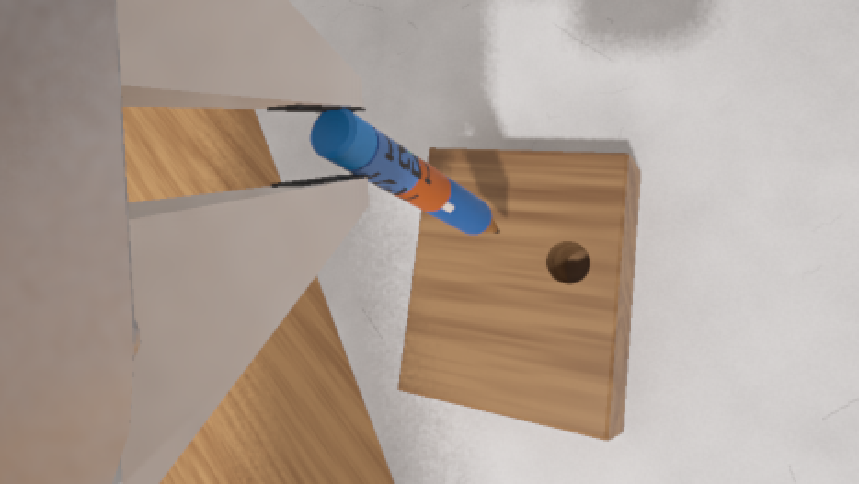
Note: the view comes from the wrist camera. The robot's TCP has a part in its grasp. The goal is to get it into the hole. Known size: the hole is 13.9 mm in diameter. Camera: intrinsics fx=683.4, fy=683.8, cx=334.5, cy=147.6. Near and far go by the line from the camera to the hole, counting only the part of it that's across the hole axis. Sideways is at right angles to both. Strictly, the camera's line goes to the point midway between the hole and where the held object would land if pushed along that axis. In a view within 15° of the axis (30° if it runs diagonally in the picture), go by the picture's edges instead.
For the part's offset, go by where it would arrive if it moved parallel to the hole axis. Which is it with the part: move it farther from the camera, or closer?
Move it closer to the camera, 18.7 mm.
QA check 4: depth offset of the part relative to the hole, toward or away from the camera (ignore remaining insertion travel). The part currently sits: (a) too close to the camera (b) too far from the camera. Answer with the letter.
b
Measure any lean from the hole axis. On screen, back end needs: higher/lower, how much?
Lower, 2°
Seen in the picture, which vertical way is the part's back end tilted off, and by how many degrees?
Up, 2°
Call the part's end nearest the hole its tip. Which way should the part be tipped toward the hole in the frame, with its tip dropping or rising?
rising
